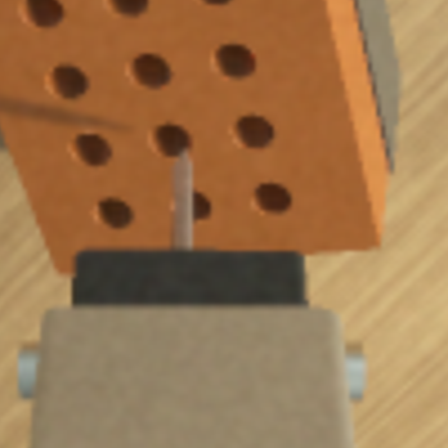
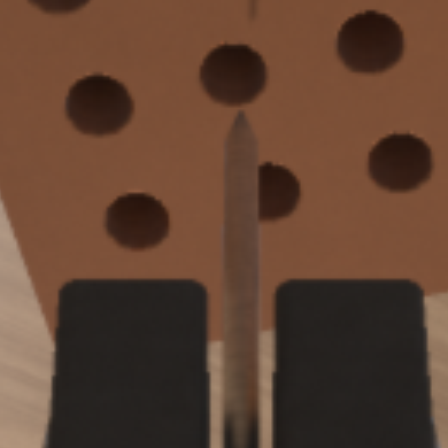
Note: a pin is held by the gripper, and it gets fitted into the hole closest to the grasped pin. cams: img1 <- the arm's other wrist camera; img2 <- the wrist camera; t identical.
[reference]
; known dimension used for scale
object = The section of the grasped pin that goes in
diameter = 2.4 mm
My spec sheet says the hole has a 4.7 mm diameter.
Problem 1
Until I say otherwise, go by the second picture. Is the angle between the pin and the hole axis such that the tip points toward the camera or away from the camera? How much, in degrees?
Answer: 9° toward

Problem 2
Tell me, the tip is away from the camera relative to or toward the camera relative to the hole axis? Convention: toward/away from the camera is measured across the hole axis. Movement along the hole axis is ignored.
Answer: Away

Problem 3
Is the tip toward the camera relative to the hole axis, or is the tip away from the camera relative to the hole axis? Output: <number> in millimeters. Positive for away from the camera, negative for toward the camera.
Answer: 1.7

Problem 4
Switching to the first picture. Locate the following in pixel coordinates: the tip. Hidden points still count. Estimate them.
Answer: (182, 150)

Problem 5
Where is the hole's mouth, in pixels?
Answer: (170, 141)

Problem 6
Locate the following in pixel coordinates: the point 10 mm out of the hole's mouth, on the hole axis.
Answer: (156, 195)

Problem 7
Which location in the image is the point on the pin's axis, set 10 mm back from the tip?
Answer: (182, 206)

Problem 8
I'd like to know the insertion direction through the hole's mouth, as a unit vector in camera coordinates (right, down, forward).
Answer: [0.15, -0.72, 0.68]

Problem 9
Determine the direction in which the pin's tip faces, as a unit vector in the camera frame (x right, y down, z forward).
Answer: [0.00, -0.72, 0.69]

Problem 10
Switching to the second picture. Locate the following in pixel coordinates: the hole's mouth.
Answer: (233, 74)

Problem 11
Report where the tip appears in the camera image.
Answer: (241, 111)

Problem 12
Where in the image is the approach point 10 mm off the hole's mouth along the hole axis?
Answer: (232, 145)

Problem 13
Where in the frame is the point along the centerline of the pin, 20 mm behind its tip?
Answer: (241, 303)

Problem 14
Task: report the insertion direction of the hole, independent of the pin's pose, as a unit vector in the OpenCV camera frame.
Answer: [0.00, -0.61, 0.79]

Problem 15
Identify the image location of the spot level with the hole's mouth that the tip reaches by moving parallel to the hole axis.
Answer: (241, 96)

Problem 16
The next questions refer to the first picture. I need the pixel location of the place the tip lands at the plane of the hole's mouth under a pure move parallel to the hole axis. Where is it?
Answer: (185, 139)

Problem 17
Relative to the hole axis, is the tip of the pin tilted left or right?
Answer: Left

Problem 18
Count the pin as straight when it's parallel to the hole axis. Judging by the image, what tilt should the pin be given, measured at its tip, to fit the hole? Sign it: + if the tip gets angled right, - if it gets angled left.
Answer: 9°
